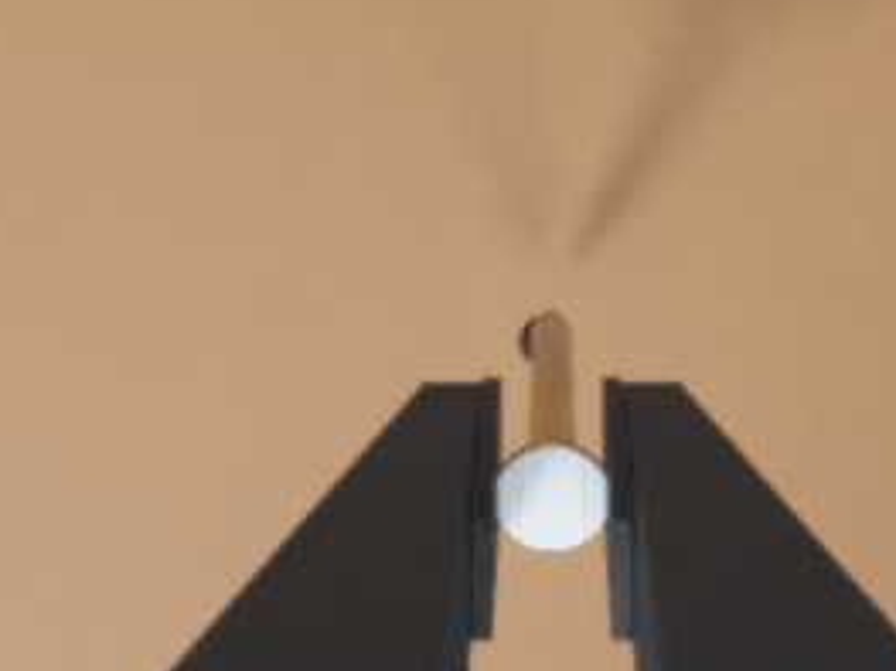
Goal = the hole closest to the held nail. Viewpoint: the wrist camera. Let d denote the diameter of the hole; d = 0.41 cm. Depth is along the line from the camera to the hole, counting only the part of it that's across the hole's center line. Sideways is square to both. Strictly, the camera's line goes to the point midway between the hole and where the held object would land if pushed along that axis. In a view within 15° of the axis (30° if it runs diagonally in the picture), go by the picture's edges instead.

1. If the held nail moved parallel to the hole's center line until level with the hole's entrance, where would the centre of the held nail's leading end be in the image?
[547, 297]

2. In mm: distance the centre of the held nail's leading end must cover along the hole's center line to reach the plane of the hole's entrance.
2.4 mm

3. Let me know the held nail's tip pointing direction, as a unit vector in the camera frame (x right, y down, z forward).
[0.00, -0.28, 0.96]

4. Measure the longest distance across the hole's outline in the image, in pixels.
54

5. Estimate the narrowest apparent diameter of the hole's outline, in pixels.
49

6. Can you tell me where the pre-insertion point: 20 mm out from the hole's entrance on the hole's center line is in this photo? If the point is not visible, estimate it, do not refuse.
[593, 460]

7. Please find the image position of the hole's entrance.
[547, 339]

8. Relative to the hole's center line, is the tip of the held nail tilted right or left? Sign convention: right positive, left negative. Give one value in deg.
8

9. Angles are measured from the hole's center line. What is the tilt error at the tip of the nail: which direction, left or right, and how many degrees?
Right, 8°

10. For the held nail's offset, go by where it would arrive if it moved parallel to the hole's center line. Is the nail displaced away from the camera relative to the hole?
No

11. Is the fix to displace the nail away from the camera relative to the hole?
Yes

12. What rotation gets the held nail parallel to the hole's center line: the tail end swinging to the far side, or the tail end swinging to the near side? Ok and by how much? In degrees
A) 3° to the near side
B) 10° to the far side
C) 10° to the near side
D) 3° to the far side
D

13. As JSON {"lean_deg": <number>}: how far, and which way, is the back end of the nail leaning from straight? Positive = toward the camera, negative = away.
{"lean_deg": 3}

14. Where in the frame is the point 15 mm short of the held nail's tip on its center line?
[551, 395]
